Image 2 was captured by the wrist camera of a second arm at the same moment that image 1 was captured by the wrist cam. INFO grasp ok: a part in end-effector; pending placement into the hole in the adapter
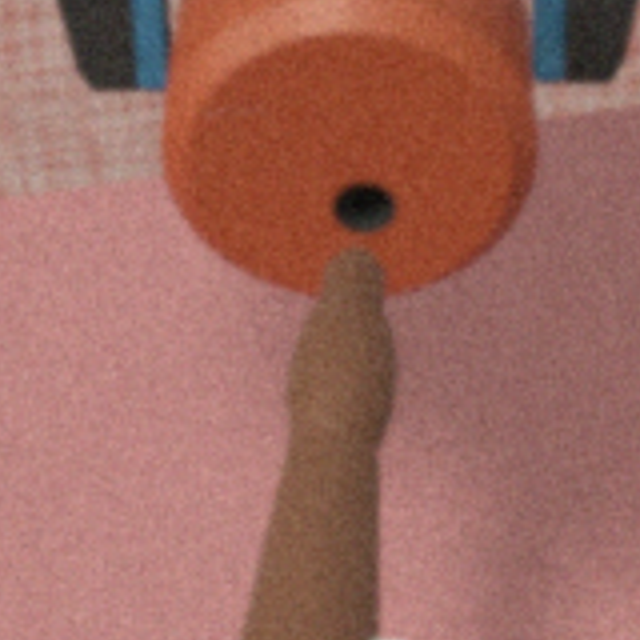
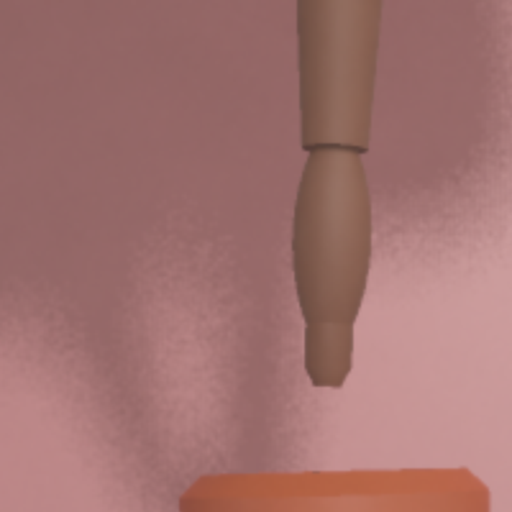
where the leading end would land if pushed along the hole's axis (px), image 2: [329, 471]
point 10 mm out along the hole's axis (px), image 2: [323, 355]
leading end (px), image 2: [327, 386]
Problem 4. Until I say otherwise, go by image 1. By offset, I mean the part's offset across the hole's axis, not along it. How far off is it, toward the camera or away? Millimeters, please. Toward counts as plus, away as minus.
+1 mm
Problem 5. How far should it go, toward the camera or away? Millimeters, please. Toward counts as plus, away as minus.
-1 mm
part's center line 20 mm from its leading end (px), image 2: [334, 153]
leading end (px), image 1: [357, 260]
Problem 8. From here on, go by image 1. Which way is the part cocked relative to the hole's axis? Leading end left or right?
right
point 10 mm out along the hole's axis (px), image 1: [363, 300]
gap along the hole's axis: 0.007 m
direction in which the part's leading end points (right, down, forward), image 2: [-0.03, 1.00, 0.00]
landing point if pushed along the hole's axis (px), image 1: [358, 194]
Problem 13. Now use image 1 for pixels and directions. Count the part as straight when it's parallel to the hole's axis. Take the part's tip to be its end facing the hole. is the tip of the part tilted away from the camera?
yes
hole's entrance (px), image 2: [325, 471]
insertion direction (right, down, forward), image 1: [0.01, -0.67, 0.74]
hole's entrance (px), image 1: [364, 207]
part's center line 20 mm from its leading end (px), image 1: [332, 460]
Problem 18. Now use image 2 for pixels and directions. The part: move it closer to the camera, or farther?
Farther
